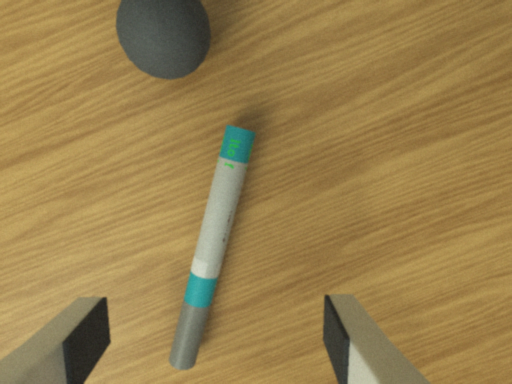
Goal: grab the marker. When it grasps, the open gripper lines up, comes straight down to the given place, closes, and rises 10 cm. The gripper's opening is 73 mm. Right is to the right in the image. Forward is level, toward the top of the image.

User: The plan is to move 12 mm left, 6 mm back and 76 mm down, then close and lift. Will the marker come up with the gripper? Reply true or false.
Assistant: true

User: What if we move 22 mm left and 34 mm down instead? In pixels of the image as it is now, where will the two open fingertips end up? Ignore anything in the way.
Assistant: [92, 277] and [258, 275]

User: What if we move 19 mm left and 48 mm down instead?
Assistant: [111, 265] and [263, 263]

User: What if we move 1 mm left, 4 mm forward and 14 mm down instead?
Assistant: [121, 290] and [312, 288]

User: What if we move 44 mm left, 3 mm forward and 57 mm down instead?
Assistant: [68, 253] and [213, 252]

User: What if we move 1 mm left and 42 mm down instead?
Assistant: [145, 269] and [301, 268]

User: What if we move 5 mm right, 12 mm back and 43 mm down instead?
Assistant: [160, 292] and [313, 290]

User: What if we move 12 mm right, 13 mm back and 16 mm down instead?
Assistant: [160, 326] and [343, 324]
